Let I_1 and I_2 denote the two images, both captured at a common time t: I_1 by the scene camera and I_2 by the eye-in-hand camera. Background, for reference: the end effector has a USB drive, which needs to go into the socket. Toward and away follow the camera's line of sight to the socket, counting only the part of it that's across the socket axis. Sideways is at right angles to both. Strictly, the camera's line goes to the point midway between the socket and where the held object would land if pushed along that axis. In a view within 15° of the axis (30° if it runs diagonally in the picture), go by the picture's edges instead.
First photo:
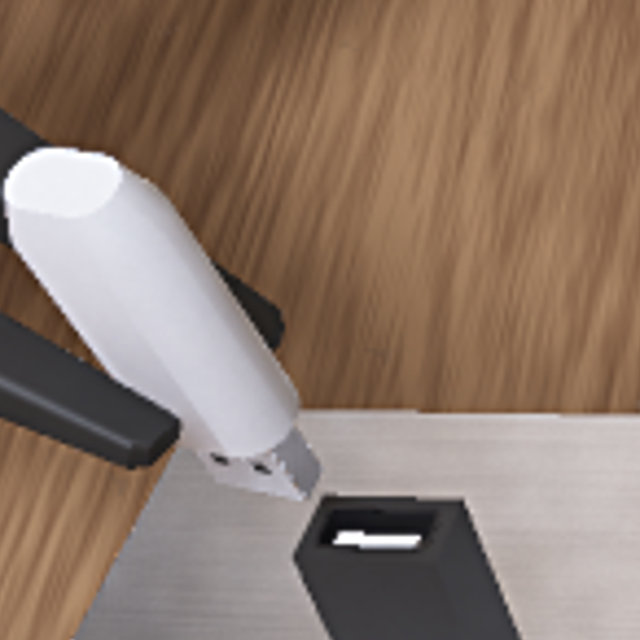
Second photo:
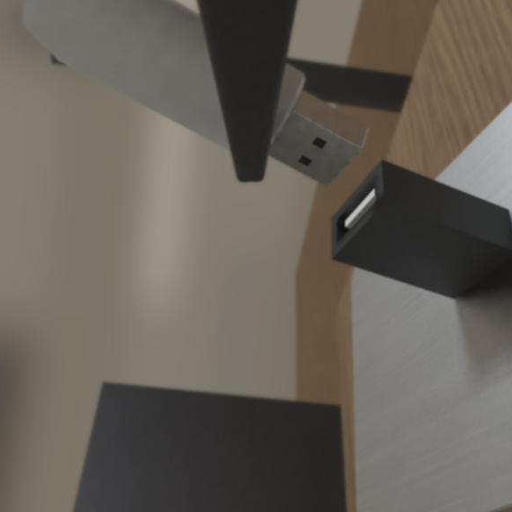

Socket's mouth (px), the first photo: (377, 528)
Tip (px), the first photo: (270, 475)
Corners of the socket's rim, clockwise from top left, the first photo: (333, 509), (439, 512), (423, 547), (316, 544)
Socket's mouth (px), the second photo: (355, 211)
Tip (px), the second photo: (347, 158)
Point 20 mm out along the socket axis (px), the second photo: (249, 173)
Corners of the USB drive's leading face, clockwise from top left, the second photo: (369, 126), (362, 148), (327, 187), (334, 167)
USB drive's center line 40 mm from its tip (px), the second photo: (109, 28)
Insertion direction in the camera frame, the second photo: [0.90, 0.26, 0.34]
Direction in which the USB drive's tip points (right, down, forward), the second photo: [0.88, 0.42, 0.21]
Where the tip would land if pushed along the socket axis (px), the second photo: (388, 174)
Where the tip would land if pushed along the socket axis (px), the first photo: (293, 524)

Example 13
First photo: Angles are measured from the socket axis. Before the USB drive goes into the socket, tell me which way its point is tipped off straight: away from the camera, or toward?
Away

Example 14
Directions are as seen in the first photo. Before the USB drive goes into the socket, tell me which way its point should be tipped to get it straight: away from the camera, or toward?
Toward

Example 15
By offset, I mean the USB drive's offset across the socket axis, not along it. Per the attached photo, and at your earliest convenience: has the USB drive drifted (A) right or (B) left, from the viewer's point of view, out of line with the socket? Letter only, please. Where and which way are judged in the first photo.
B

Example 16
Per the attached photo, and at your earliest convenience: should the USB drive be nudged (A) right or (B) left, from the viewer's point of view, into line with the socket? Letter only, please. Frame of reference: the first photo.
A

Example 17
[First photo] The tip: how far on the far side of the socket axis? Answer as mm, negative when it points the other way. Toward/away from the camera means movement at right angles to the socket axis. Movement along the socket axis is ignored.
6.3

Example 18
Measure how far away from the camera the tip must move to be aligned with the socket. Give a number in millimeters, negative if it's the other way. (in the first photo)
-6.3

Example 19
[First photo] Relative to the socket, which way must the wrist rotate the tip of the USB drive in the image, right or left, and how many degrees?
Left, 6.6 degrees

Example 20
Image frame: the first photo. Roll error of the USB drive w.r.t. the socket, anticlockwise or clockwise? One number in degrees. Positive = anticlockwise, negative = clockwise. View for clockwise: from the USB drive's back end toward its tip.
-10.5

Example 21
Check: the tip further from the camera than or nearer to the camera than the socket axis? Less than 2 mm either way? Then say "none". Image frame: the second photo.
Nearer

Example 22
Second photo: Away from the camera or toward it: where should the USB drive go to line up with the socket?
Away from it

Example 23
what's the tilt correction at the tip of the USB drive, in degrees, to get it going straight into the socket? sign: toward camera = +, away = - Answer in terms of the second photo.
-9.2°

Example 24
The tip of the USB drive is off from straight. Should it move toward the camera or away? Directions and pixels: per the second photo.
away
